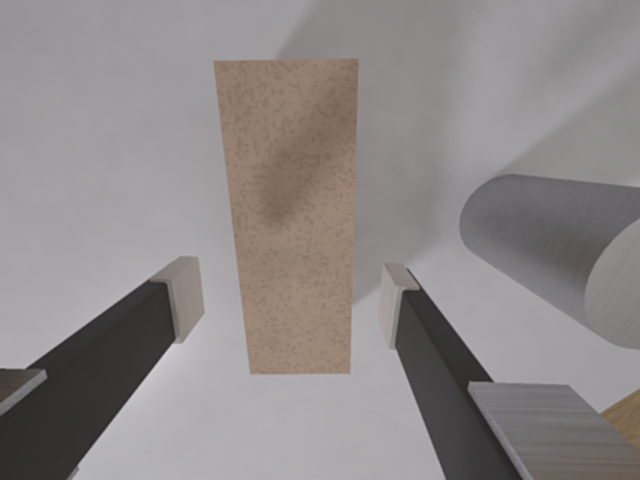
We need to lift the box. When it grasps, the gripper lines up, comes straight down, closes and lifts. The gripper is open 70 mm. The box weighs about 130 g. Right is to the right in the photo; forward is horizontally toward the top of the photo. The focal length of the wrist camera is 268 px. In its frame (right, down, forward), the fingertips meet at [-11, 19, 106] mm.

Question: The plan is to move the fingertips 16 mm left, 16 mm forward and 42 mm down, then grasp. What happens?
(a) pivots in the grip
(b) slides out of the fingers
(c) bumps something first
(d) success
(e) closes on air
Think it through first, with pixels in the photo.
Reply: Open fingertips: [201, 220] and [334, 224]
Their height above the table: 44 mm
Way in: a finger hits the box at [352, 208].
Answer: c
